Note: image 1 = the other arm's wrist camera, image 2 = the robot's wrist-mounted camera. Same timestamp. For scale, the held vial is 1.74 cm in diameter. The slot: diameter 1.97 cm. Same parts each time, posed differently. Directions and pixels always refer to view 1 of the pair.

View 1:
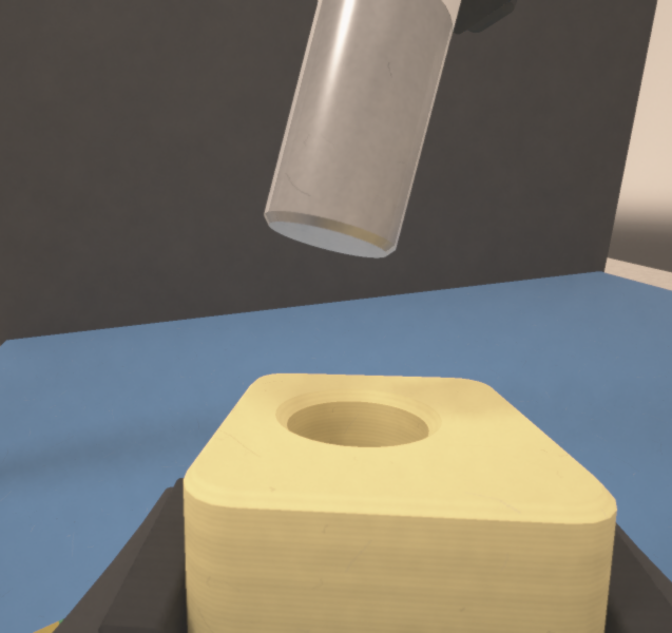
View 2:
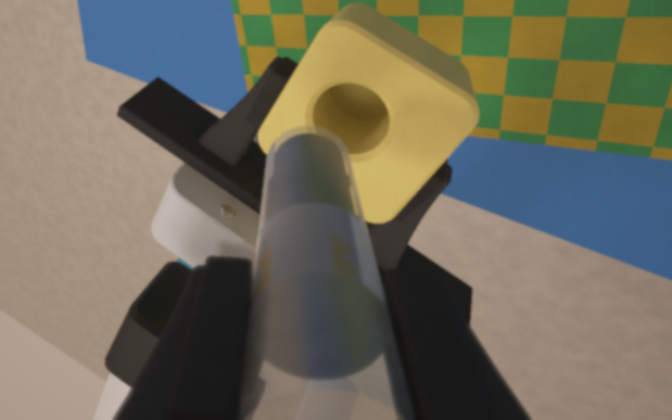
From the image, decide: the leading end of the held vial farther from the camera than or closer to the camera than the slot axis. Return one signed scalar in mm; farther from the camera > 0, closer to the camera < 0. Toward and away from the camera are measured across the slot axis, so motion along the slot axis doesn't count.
-2
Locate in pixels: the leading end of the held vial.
(327, 241)
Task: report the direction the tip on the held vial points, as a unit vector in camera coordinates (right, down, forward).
[-0.25, 0.97, 0.02]

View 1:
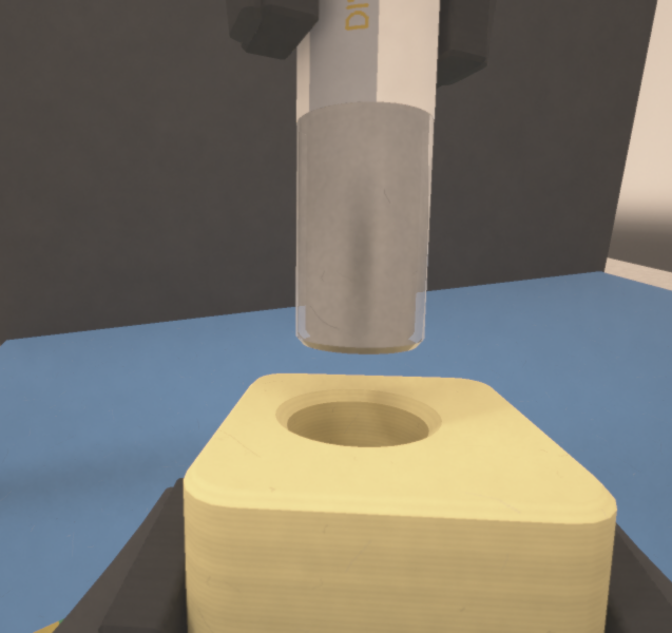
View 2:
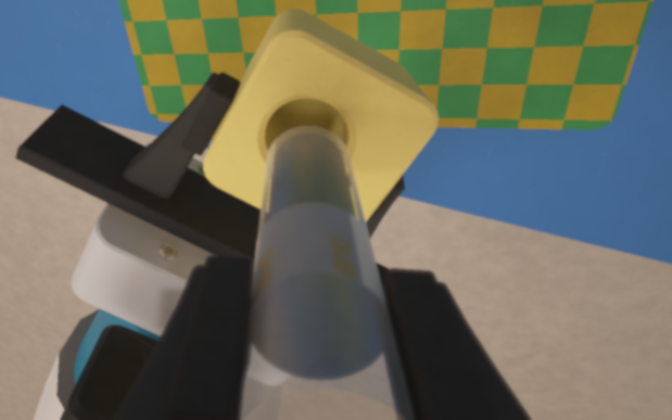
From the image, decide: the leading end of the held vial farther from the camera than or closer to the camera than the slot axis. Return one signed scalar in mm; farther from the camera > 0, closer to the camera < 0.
0
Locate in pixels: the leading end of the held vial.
(358, 342)
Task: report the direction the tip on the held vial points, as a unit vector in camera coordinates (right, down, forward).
[-0.01, 0.99, 0.13]

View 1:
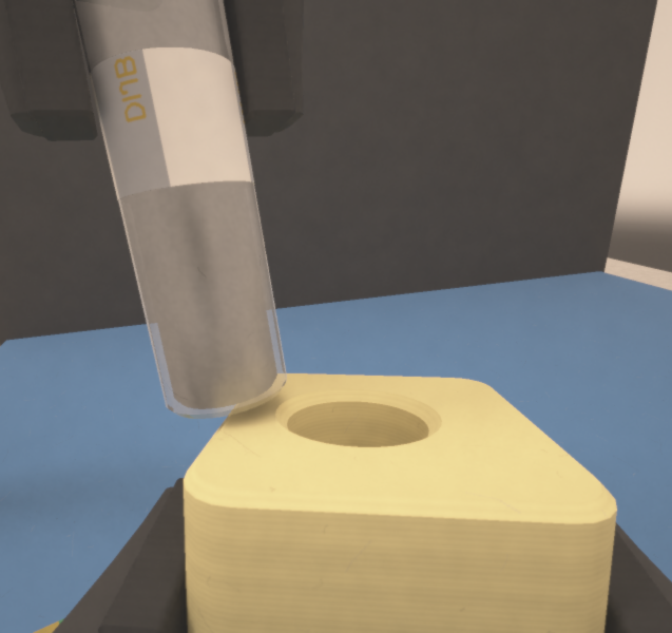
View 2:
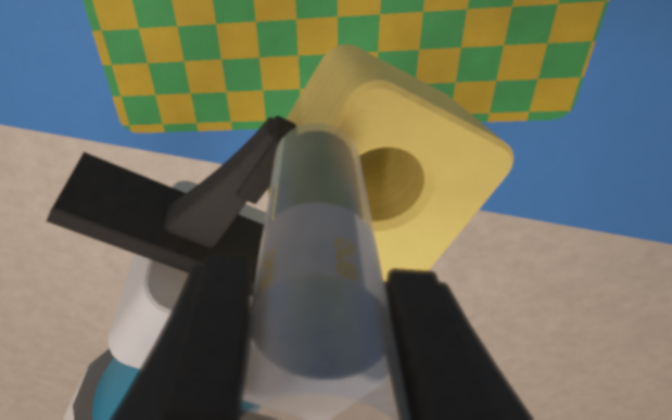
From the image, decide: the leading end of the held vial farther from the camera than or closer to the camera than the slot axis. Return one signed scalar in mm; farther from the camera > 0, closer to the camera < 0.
3
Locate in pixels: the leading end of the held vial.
(228, 394)
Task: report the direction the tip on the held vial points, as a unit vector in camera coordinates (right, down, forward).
[0.15, 0.97, 0.19]

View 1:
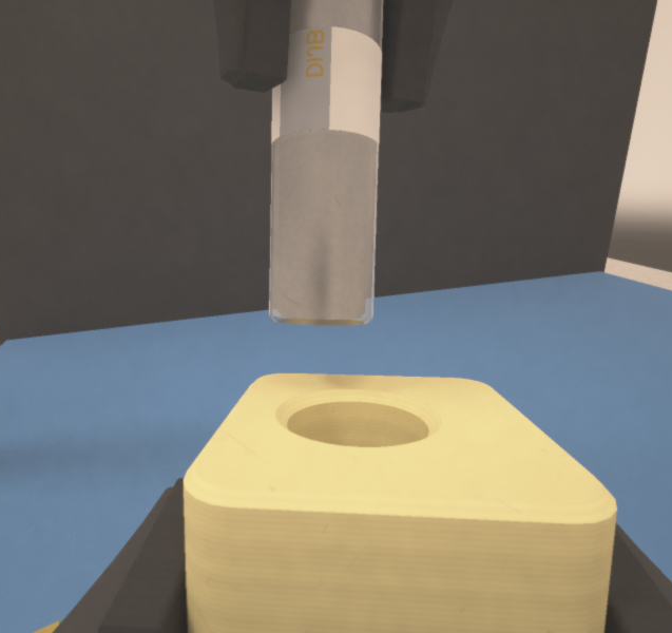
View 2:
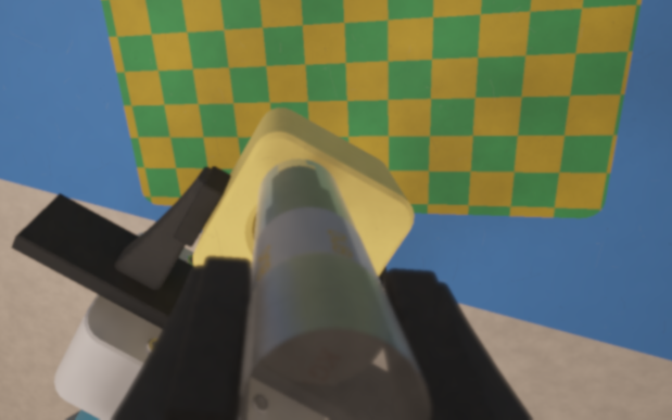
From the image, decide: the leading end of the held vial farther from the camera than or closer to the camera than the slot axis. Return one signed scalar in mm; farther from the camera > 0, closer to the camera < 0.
13
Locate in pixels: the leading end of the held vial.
(320, 321)
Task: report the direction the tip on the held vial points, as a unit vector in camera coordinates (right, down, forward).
[-0.02, 1.00, 0.07]

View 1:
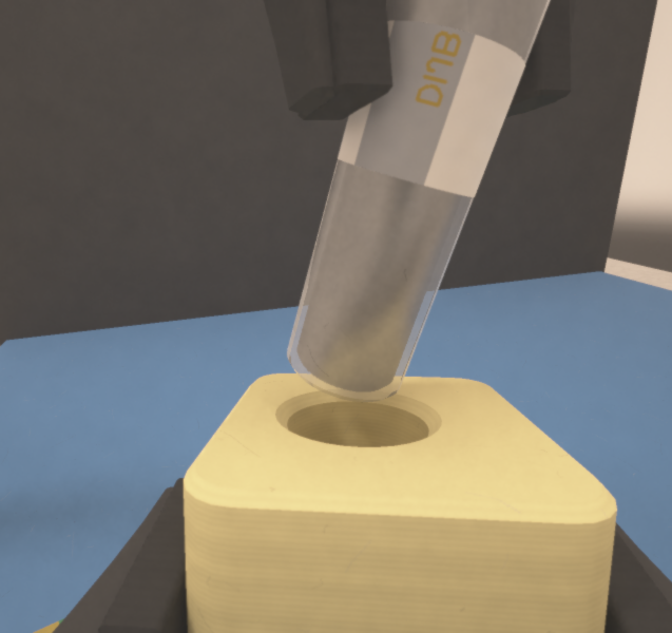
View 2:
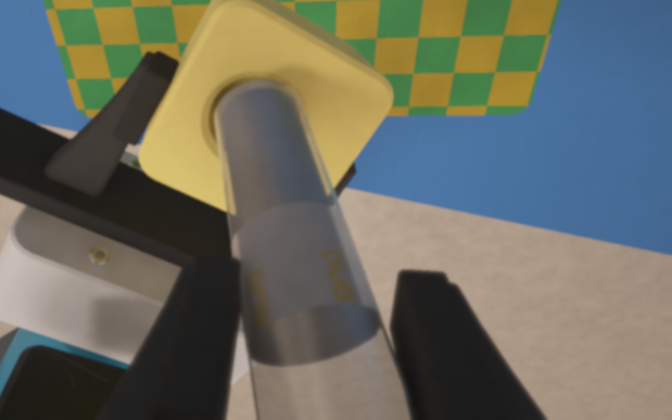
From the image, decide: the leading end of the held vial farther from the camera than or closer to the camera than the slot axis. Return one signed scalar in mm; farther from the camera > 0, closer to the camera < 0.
4
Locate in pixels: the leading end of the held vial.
(342, 370)
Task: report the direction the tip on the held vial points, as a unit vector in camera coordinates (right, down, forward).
[-0.25, 0.90, 0.37]
